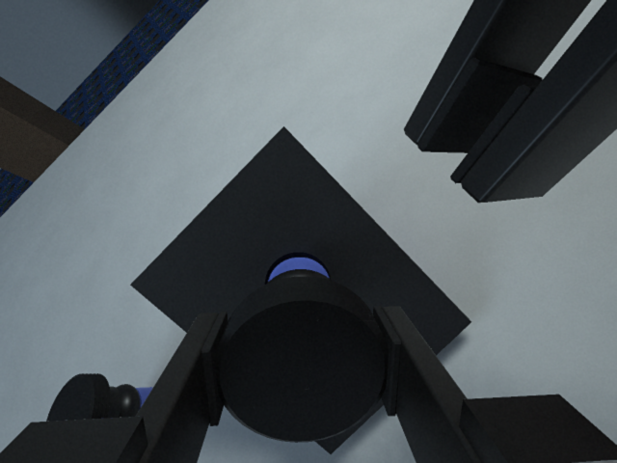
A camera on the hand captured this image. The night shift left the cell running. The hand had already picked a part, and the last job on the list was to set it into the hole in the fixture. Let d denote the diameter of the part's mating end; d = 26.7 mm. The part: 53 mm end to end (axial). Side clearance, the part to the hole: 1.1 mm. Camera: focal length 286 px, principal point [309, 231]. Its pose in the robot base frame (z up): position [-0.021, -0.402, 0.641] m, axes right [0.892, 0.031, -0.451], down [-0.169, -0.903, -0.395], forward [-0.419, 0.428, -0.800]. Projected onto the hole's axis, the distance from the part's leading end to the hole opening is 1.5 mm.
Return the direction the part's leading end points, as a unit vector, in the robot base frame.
[-0.41, 0.63, -0.66]

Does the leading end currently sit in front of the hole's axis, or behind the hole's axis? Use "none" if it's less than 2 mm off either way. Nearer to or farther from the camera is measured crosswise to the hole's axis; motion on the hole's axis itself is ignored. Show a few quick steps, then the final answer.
Leading end at [299, 285], hole at [298, 284]
Gap along the axis ≈ 1.5 mm
Pushed straight in, it lands at [299, 284]
Its miss has a component of 0.2 px away from the viewer
Scale that way ≈ 2.21 px/mm
Offset = 0.2 / 2.21 = 0.1 mm
Answer: none

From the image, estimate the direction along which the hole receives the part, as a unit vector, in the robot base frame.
[-0.45, 0.54, -0.71]

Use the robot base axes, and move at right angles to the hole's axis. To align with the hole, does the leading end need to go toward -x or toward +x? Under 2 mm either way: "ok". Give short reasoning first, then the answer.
Move to the right ≈ -0.5 mm, along [0.88, 0.12, -0.46]
Move away from the viewer ≈ -0.1 mm, along [-0.16, -0.83, -0.53]
x: -0.5 × 0.88 + -0.1 × -0.16 = -0.4 mm
Answer: ok

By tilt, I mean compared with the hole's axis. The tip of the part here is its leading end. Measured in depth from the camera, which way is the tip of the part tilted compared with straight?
Toward the camera

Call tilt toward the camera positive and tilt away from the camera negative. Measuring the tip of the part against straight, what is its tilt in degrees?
+6°

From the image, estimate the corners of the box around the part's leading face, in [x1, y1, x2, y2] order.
[269, 257, 328, 312]

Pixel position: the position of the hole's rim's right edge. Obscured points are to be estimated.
[330, 281]

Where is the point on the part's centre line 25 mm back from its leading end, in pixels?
[300, 316]

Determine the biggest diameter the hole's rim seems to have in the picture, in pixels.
66 px

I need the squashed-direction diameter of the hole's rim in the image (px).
63 px

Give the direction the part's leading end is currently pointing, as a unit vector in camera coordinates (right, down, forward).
[-0.05, -0.24, 0.97]

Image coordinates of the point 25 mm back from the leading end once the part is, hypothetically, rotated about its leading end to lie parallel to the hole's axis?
[301, 308]
